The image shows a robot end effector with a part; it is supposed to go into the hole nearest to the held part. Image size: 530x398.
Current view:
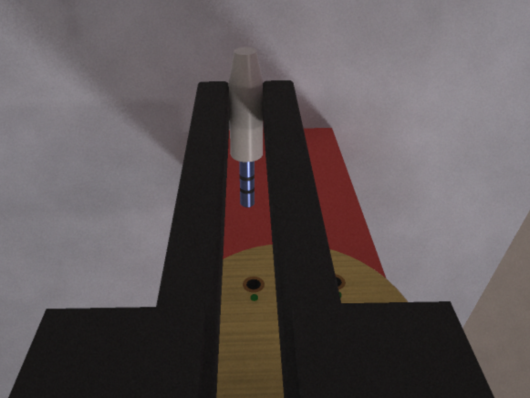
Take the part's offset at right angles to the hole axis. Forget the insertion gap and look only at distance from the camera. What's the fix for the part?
Move it away from the camera.
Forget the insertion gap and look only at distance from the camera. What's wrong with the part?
Too close to the camera.
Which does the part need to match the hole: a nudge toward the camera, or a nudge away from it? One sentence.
It needs a nudge away from the camera.
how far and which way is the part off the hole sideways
1.3 mm left
